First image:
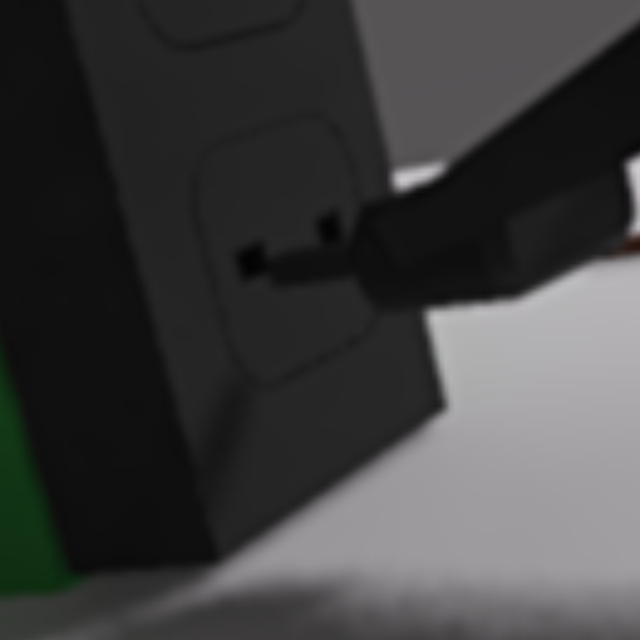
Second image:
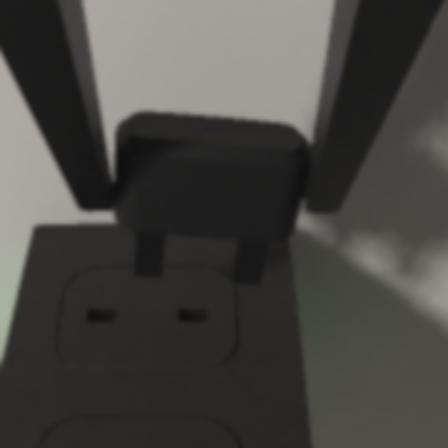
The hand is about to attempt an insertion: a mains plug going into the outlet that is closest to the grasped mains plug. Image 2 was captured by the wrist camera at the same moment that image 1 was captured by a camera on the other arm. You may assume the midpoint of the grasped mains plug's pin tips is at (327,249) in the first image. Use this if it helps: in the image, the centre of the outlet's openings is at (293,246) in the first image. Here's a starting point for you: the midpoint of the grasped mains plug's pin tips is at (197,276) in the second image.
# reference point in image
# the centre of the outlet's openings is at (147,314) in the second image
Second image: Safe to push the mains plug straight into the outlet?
No. Tilt the mains plug's tail end 5 degrees left, pivoting on its leading end. Shift the mains plug 11.8 mm left and 1.2 mm farther from the camera. Then guide it straight in.
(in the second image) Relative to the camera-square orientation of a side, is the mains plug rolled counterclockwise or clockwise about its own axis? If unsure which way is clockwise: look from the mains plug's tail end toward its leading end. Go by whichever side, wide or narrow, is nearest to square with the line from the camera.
counterclockwise
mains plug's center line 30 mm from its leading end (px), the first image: (512,224)
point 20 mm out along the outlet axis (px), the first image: (412,227)
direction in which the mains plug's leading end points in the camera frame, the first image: [-0.85, 0.05, 0.52]
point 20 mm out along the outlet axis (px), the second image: (143,251)
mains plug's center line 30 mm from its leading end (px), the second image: (210,168)
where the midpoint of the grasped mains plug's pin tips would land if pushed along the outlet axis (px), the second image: (197,315)
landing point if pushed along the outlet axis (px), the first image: (248,261)
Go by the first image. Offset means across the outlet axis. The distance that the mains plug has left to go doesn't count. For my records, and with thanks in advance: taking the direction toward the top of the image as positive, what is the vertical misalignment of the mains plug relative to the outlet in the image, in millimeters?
-1.2 mm
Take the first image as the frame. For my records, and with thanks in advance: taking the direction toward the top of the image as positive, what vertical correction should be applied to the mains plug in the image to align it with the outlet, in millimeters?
+1.2 mm
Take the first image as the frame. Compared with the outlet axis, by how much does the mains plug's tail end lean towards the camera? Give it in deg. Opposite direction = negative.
5
